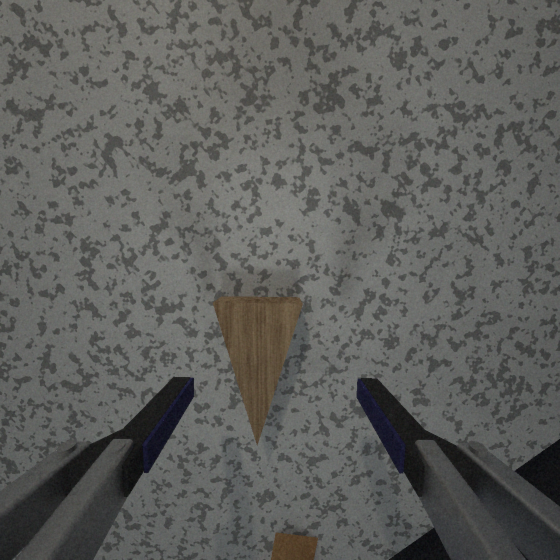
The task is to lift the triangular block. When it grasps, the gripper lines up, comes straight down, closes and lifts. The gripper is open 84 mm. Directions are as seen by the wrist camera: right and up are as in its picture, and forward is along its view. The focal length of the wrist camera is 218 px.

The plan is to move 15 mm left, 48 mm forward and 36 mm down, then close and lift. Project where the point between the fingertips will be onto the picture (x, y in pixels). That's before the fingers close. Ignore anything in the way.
[256, 404]

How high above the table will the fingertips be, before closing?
5 mm

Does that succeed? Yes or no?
Yes
